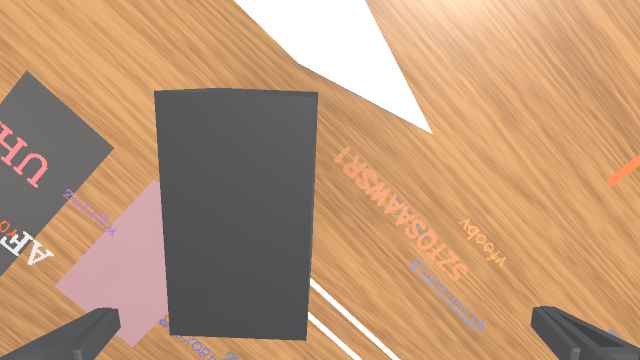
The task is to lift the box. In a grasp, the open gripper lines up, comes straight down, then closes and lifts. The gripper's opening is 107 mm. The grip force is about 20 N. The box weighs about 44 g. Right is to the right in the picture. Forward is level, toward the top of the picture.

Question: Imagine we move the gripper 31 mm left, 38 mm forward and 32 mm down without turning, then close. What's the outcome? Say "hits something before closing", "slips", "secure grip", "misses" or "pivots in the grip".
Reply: secure grip

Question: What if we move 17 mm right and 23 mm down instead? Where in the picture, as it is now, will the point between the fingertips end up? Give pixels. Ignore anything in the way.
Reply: (376, 274)
